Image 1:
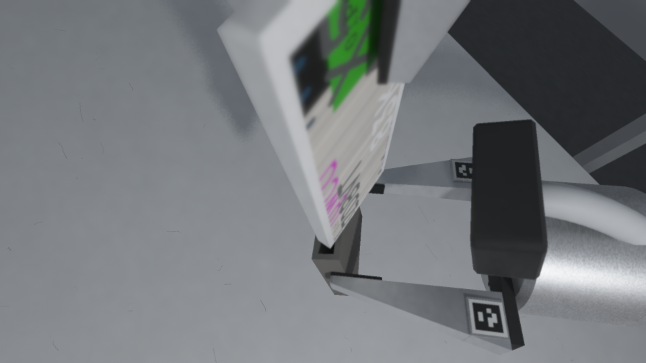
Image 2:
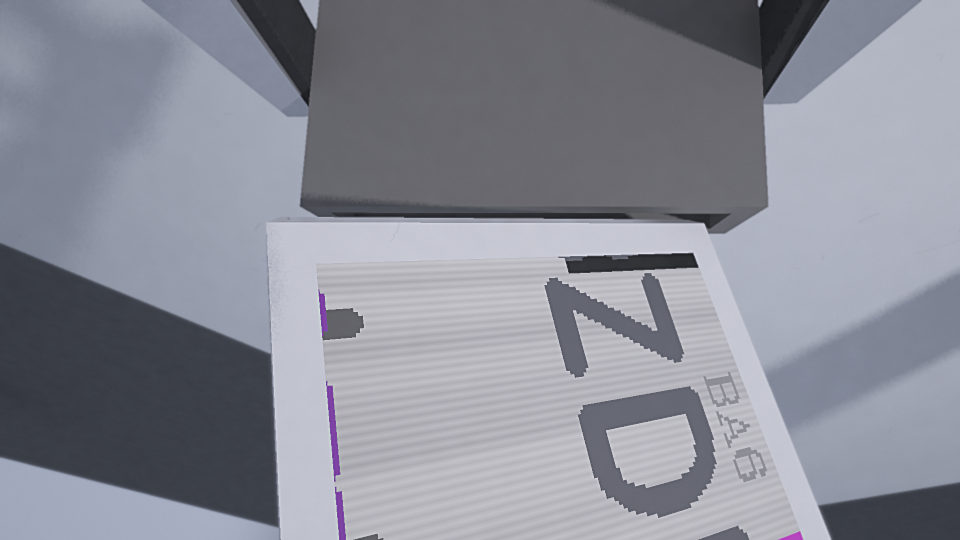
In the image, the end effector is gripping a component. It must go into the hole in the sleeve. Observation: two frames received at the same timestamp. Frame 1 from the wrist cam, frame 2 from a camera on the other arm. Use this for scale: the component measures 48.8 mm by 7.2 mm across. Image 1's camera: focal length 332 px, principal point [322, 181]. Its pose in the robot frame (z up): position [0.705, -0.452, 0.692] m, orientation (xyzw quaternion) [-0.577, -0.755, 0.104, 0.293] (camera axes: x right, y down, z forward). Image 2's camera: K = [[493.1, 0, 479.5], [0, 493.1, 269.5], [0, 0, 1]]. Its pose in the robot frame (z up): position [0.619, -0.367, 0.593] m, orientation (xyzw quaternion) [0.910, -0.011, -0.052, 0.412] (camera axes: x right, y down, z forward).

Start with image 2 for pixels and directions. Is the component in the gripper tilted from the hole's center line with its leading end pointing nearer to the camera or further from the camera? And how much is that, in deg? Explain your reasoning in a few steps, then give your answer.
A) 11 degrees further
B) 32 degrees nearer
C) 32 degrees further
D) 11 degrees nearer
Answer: If it were straight, the component would be seen about 77° from end-on
It's seen about 66° from end-on
Its back end leans 77 - 66 = 11° nearer to the camera, so its leading end points further from the camera
=> A

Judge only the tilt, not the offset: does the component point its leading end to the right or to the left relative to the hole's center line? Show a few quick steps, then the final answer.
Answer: Leading end at [511, 229]
20 mm back along its center line: [557, 418]
If it were straight, that would be at [506, 420]
The difference has a component of 49.9 px to the right
At about 10.25 px/mm, that's 49.9 / 10.25 = 4.9 mm
Its back end leans asin(4.9 / 20) = 14° that way, so its leading end points to the left
=> left

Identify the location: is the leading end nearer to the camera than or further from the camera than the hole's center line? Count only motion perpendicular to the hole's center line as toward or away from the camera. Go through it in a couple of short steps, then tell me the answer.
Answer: Image 2: leading end at [511, 229], hole at [521, 220]
Image 1: leading end at [351, 205], hole at [331, 210]
Let g be the gap along the axis, d the offset away from image 2's camera, and s the offset to the right in image 2
s ≈ -1.2 mm
In image 2 it looks 0.9 mm out along the axis: 0.97 g + 0.25 d = 0.9
In image 1 it looks 10.5 mm across the axis (right is positive): -0.87 d - 0.49 s = 10.5
Solving: g = 3.9 mm, d = -11.4 mm
=> nearer

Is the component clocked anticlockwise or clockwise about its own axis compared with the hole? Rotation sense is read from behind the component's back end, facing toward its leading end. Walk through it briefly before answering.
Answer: Across its leading end, its midline runs from [280, 230] to [673, 228]
Matched to the hole, that would run from [308, 279] to [727, 176]
So it's rolled about 30° clockwise
=> clockwise

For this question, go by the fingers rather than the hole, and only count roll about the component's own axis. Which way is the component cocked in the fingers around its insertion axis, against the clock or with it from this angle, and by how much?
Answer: With the clock, 30°

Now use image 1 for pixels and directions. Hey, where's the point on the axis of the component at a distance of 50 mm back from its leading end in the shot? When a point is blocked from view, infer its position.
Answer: [352, 166]

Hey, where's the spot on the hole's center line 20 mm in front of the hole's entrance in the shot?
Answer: [322, 188]

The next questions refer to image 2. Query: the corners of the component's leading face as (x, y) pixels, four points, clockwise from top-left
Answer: [280, 216], [686, 219], [660, 237], [279, 242]

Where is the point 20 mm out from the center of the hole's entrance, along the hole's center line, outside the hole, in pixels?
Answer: [517, 375]

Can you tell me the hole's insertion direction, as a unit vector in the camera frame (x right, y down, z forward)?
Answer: [0.04, -0.99, 0.15]

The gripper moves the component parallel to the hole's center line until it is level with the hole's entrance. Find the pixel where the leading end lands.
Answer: [512, 195]

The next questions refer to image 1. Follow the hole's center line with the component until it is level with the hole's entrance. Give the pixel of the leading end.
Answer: [353, 209]

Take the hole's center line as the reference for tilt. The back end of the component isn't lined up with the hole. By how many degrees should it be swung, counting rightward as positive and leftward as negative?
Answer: -4°

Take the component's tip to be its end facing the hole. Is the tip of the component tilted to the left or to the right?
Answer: The tip is tilted to the left.

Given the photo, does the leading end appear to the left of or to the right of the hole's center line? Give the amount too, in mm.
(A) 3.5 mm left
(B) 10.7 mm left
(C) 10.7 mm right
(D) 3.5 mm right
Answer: C

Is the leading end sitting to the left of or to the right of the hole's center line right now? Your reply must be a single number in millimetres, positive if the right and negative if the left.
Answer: 10.7
